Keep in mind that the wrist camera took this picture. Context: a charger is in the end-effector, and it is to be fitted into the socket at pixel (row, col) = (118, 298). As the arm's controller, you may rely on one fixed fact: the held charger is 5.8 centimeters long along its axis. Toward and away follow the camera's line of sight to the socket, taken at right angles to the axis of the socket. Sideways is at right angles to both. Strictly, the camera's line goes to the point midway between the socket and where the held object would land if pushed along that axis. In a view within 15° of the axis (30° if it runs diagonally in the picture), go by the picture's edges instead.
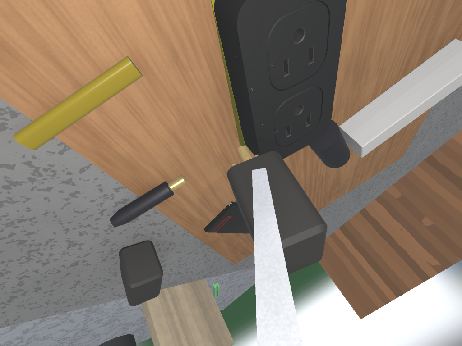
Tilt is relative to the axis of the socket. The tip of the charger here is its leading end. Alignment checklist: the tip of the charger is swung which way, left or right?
right

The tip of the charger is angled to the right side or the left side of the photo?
It is angled to the right side.

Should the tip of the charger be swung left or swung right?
It should be swung left.

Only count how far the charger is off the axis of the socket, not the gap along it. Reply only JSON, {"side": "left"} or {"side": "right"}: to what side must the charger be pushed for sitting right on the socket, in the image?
{"side": "right"}
